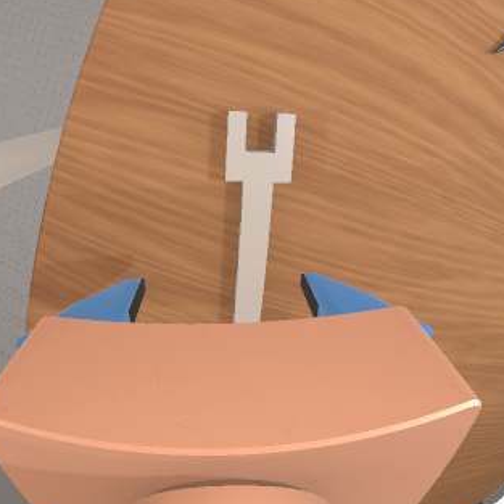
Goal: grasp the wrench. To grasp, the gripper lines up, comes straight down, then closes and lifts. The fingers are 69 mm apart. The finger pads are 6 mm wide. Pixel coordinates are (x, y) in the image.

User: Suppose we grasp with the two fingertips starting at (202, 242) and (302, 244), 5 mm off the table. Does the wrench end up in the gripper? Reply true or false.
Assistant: true
